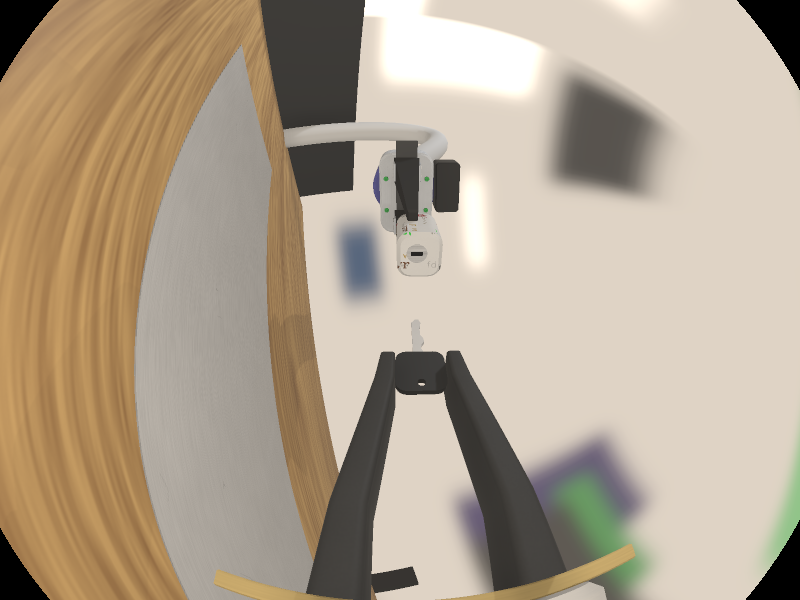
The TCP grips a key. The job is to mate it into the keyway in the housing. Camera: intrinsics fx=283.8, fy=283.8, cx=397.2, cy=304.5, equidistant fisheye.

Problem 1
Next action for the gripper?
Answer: Move the key 4.5 mm right and 29.7 mm toward the camera. Then push it straight in.
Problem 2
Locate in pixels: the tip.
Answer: (416,320)
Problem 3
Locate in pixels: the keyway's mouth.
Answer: (417,253)
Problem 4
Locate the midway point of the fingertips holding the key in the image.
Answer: (420,369)
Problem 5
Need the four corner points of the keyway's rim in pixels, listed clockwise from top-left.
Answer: (411,251), (422,251), (422,255), (411,255)
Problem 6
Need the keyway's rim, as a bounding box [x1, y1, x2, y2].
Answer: [411, 251, 422, 255]
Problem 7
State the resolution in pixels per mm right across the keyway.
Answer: 1.7
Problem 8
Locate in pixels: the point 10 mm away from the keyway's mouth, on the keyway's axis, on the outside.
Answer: (418,262)
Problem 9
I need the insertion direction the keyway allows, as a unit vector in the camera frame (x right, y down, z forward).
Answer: [-0.01, -0.61, 0.79]
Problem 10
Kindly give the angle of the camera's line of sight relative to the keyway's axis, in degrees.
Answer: 27 degrees
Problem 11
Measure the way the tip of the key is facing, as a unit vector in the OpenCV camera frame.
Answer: [-0.01, -0.61, 0.79]
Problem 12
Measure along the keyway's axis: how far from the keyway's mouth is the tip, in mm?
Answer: 24.8 mm
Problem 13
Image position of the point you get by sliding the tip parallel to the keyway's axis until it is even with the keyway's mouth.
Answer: (414,295)
